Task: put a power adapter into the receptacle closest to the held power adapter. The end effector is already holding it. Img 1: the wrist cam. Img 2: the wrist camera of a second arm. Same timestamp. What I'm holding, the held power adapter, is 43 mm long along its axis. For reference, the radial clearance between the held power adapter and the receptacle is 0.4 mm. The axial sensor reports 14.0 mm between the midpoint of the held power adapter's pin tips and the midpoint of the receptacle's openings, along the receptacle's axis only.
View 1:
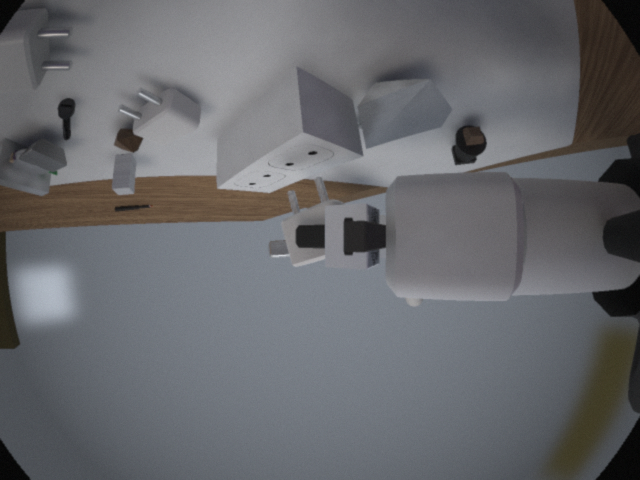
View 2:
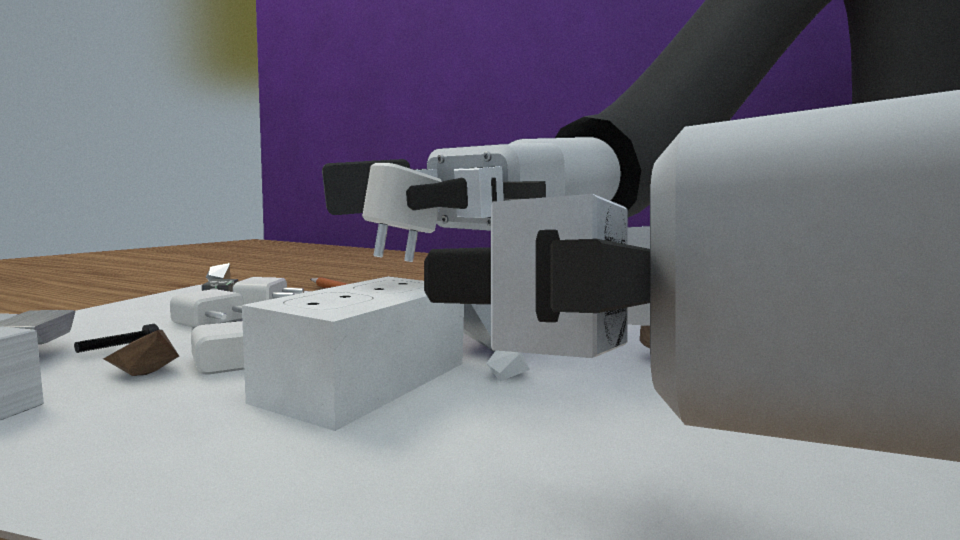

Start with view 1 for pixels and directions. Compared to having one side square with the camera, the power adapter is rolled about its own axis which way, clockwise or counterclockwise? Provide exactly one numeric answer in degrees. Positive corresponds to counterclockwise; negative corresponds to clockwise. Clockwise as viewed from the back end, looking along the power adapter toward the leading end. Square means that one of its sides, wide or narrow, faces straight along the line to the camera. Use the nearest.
28
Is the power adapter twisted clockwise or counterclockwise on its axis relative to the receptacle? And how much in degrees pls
Clockwise, 14 degrees
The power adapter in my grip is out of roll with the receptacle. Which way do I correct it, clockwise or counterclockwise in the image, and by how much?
Counterclockwise, by 14°.
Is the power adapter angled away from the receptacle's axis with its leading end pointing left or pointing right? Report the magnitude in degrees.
Left, 10 degrees
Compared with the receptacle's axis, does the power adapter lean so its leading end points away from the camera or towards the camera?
Away
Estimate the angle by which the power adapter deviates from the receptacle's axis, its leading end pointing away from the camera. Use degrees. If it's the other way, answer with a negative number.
5
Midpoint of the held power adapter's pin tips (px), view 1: [303, 184]
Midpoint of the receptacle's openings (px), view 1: [300, 158]
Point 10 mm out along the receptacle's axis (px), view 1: [302, 175]
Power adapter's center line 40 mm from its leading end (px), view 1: [323, 253]
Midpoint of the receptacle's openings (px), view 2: [391, 286]
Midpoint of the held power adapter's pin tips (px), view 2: [393, 259]
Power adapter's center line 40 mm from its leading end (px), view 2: [407, 176]
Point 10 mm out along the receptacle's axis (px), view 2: [391, 266]
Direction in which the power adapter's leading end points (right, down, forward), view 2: [-0.17, 0.98, 0.03]
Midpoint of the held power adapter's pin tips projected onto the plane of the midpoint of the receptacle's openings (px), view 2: [393, 288]
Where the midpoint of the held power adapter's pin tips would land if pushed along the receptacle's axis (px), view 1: [301, 161]
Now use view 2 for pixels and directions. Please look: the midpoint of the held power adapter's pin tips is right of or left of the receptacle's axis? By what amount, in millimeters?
Right, 1.1 mm
